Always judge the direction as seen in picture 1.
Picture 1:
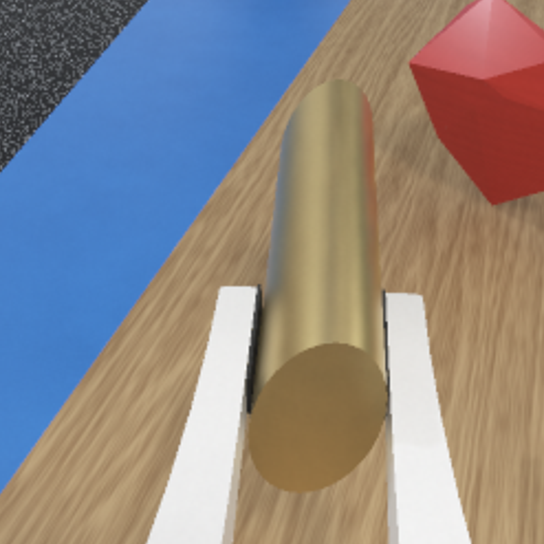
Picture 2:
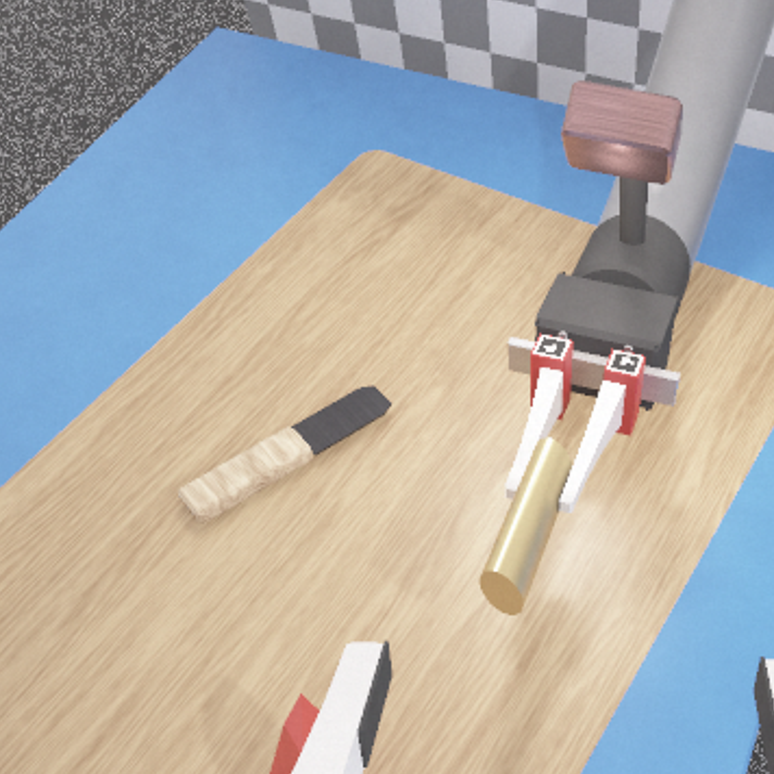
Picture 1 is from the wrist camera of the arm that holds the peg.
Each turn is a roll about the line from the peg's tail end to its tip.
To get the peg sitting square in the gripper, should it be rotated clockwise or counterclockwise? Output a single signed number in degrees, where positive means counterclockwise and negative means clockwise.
+14
